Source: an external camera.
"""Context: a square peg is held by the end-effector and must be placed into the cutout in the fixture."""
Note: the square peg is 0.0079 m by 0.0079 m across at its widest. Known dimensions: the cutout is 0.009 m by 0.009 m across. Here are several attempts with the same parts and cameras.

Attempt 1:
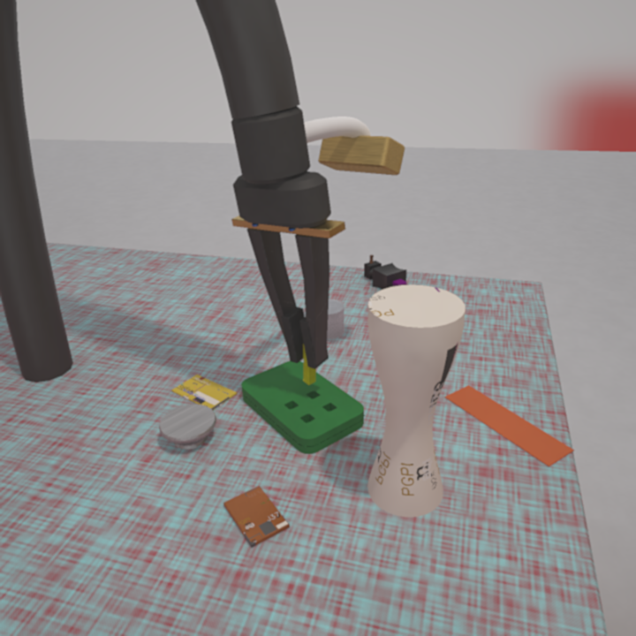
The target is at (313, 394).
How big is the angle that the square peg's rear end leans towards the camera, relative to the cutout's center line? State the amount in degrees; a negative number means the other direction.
5
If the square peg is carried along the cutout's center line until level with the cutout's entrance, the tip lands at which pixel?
(309, 389)

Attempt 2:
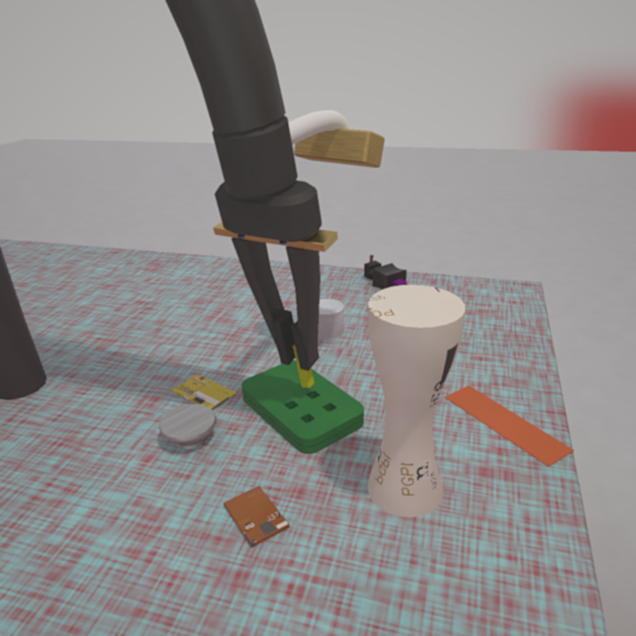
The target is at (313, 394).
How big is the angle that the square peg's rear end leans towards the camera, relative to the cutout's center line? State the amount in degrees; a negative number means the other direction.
-7
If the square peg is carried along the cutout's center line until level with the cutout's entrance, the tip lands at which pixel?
(308, 394)

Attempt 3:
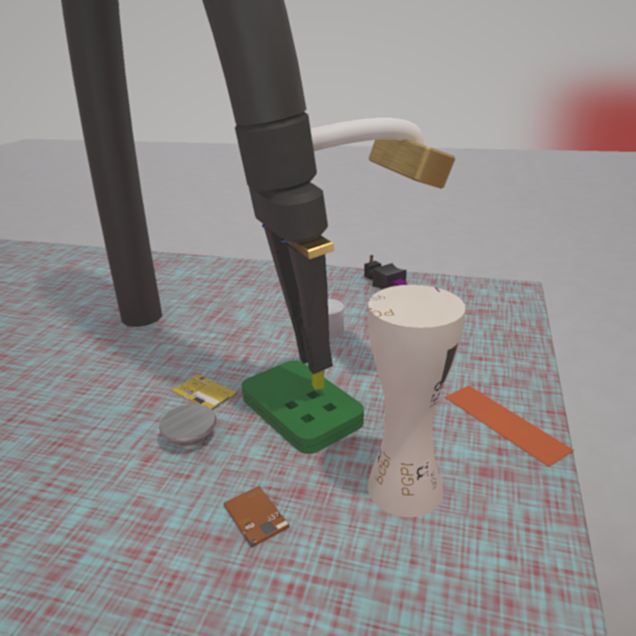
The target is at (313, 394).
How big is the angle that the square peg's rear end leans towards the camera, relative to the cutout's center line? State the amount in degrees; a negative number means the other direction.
1
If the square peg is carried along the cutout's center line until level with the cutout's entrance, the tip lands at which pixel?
(318, 394)

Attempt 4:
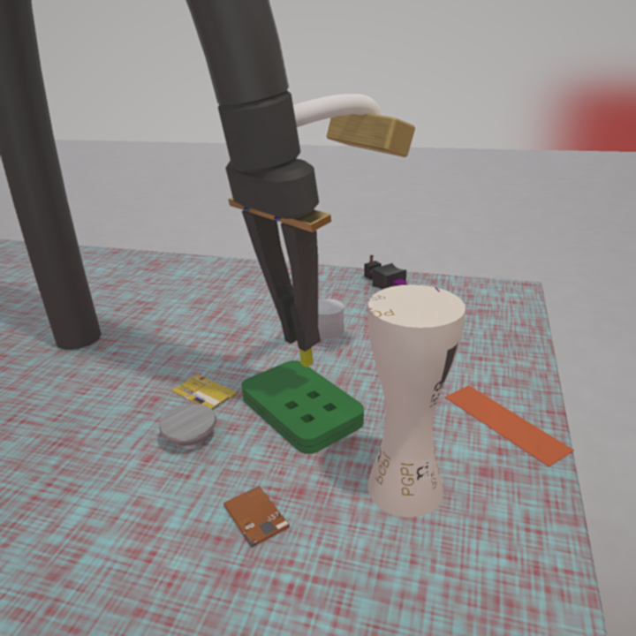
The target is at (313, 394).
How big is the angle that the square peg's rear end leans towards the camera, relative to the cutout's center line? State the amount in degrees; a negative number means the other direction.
3
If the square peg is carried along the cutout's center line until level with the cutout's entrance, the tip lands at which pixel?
(308, 384)

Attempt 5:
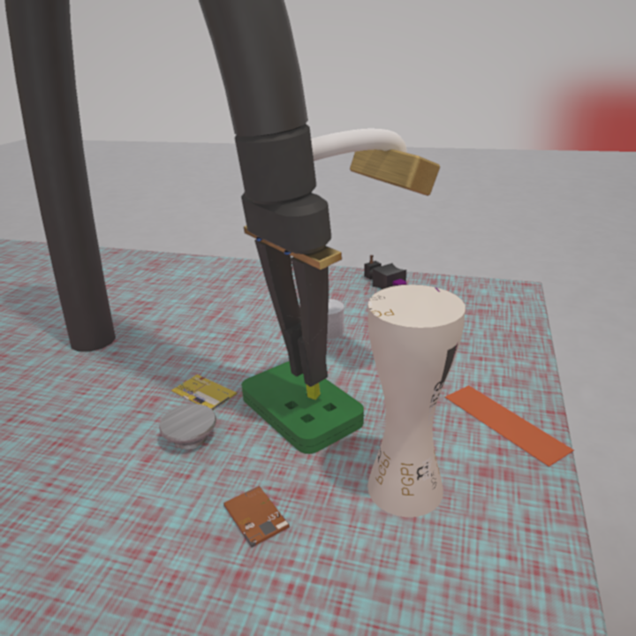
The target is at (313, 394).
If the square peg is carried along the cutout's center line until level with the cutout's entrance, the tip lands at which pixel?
(314, 398)
